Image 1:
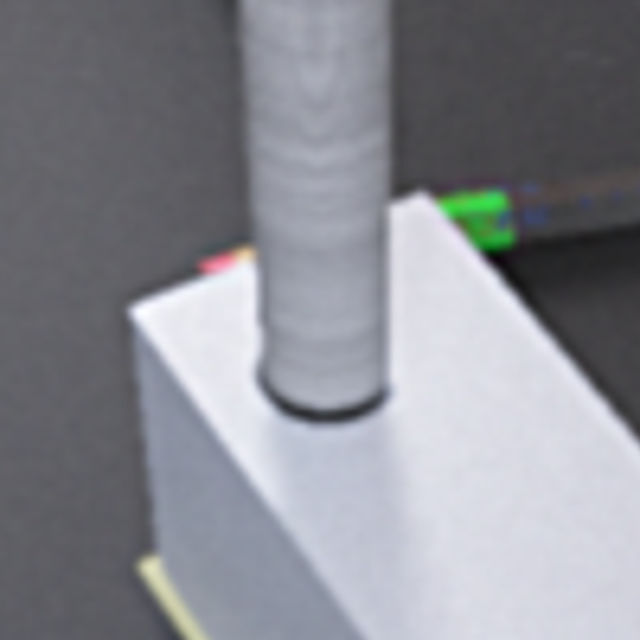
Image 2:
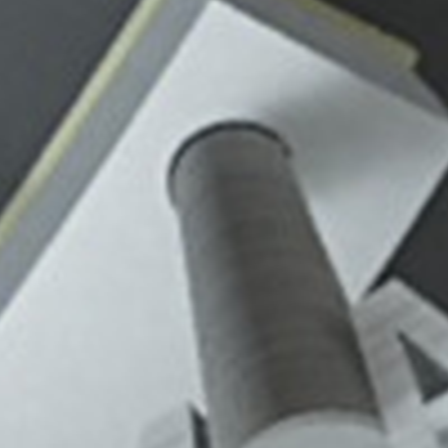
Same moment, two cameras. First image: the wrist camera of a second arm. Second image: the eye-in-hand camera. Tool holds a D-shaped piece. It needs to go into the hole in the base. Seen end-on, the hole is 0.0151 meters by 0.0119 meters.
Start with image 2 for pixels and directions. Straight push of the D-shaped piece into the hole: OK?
Yes. It's lined up and straight, so guide it straight in.
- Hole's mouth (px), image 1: (328, 370)
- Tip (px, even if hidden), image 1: (327, 363)
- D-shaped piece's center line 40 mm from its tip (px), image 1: (319, 71)
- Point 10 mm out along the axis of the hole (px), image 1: (326, 304)
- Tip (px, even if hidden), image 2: (232, 180)
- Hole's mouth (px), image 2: (231, 179)
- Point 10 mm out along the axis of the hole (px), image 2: (238, 202)
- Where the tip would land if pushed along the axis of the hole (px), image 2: (232, 178)
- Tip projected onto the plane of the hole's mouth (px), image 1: (328, 370)
